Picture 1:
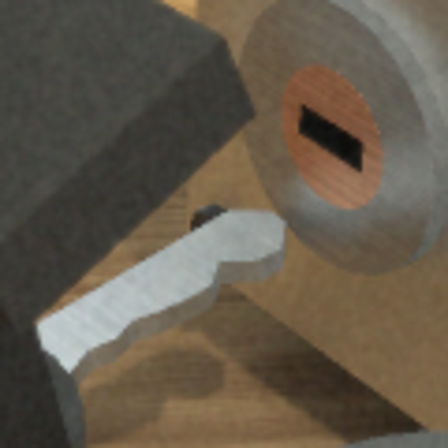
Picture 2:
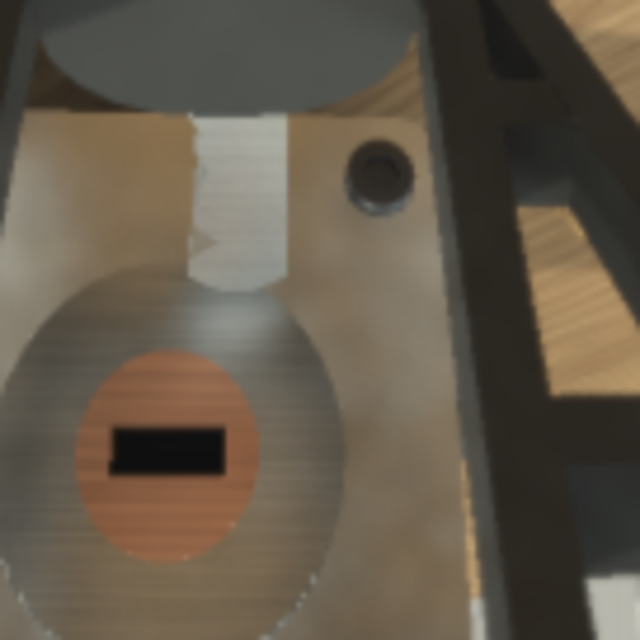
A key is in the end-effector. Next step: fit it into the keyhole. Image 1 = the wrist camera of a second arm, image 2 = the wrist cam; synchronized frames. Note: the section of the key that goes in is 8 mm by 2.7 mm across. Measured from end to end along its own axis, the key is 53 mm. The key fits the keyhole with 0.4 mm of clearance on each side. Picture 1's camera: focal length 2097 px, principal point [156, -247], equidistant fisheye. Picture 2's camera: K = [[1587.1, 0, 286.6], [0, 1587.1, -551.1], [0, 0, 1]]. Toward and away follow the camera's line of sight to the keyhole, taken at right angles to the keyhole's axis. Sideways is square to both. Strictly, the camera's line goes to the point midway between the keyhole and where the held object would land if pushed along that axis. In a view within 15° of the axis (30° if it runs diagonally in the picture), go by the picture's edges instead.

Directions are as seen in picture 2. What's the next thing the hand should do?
Swing the key's back end 3 degrees right and 8 degrees toward the bottom of the picture, pivoting on its tip. Shift the key 0.005 m left and 0.012 m toward the bottom of the picture. Then push it straight in.
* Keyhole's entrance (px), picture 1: [331, 137]
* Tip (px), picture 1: [277, 226]
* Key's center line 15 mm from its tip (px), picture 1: [159, 299]
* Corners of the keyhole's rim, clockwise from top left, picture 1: [301, 102], [364, 142], [361, 173], [298, 133]
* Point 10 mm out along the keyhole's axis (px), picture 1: [247, 171]
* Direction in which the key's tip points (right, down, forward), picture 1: [0.76, -0.33, 0.56]
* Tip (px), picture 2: [237, 275]
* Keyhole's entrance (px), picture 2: [167, 452]
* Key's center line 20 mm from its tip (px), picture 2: [232, 151]
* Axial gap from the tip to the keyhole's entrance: 0.001 m
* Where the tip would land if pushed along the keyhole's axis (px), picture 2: [236, 280]
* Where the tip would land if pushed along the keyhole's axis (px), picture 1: [287, 222]

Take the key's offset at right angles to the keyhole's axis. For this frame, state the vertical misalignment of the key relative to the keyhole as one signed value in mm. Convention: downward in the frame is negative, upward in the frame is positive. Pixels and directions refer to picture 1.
-6 mm
